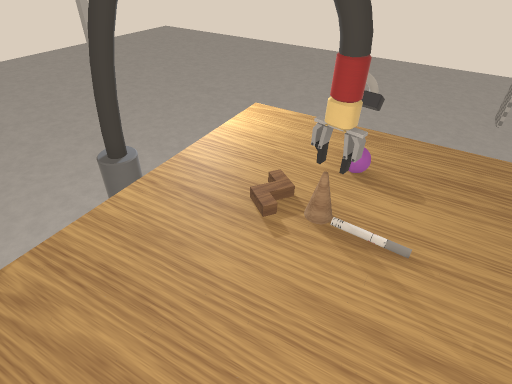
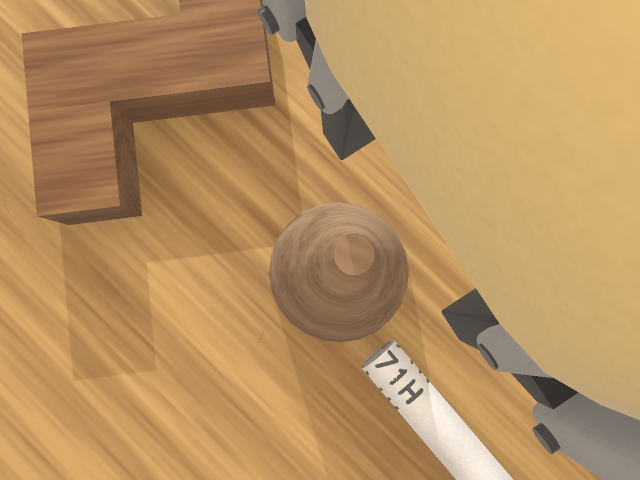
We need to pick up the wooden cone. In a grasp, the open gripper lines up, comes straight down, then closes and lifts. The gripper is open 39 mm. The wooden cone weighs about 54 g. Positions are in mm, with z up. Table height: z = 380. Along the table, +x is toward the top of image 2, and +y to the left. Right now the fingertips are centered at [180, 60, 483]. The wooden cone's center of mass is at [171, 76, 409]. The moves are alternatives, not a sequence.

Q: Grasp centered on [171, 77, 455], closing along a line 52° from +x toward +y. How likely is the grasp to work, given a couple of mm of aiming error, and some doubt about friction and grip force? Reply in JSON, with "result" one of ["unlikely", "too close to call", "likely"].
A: {"result": "likely"}

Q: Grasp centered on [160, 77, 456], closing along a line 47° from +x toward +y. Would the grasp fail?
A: No.

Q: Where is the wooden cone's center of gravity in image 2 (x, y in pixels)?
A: [341, 268]

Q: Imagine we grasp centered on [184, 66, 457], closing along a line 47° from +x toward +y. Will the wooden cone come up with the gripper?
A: No.

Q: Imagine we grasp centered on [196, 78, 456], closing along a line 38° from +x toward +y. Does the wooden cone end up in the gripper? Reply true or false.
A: false

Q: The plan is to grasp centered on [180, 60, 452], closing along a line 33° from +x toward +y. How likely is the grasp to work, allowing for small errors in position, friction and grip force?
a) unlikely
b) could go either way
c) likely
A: a
